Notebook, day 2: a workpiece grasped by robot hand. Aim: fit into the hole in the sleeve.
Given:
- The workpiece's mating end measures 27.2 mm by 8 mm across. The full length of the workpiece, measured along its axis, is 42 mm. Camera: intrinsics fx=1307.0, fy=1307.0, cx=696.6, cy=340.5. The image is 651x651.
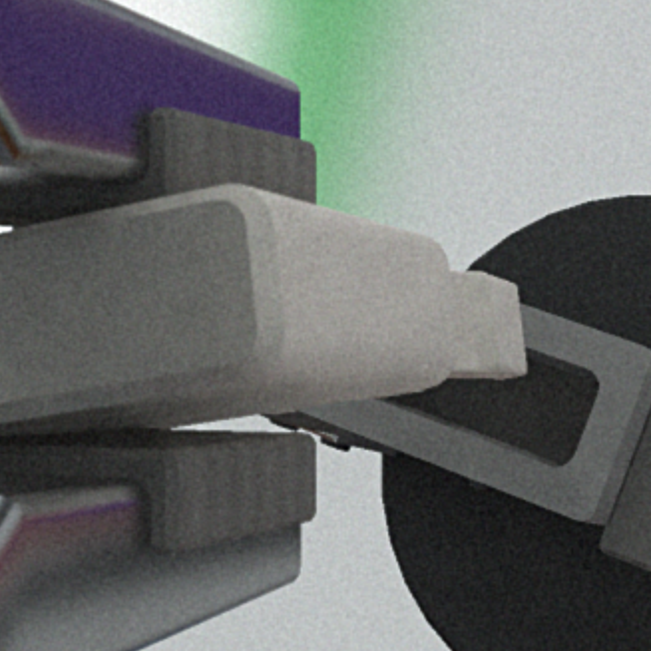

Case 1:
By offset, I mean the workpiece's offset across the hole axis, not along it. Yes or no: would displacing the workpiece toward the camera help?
Yes
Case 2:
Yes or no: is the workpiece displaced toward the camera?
No
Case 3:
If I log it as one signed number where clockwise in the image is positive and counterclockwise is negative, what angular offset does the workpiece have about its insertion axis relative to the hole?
-27°
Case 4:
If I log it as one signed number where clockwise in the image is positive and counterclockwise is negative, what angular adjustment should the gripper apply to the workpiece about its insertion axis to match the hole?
27°
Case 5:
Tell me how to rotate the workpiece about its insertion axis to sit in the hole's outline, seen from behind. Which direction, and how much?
Clockwise, 27 degrees
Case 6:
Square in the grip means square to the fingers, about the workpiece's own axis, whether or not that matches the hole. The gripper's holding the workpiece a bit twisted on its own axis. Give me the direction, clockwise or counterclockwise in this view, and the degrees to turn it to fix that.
Clockwise, 9°
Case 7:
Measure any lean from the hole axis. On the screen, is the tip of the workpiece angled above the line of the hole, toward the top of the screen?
Yes
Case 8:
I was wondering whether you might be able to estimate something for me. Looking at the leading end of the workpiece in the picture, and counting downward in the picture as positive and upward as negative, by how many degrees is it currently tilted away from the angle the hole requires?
-8°
